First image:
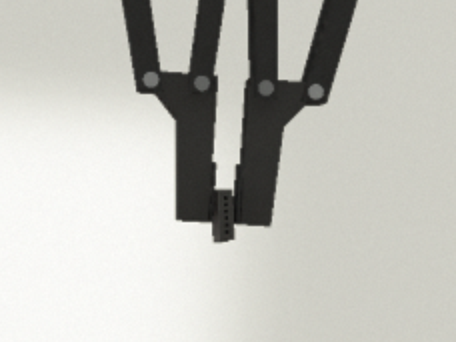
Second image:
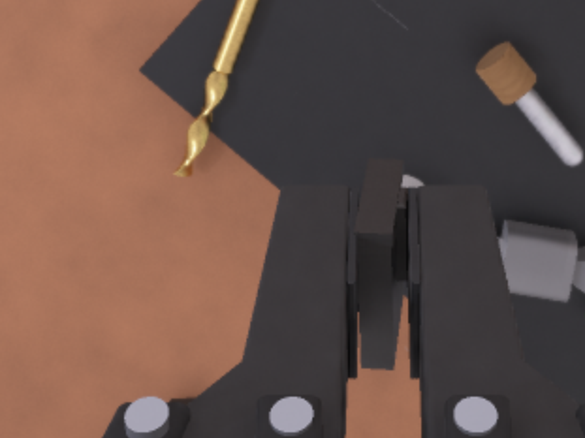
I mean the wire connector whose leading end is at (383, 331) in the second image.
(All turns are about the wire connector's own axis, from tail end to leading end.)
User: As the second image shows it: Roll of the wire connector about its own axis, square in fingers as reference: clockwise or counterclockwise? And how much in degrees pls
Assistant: 6.0 degrees clockwise
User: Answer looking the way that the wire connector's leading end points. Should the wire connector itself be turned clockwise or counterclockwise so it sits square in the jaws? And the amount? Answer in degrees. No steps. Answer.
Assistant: 6.0 degrees counterclockwise
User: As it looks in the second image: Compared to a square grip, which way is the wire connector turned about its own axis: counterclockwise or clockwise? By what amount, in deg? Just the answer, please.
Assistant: 6.0 degrees clockwise
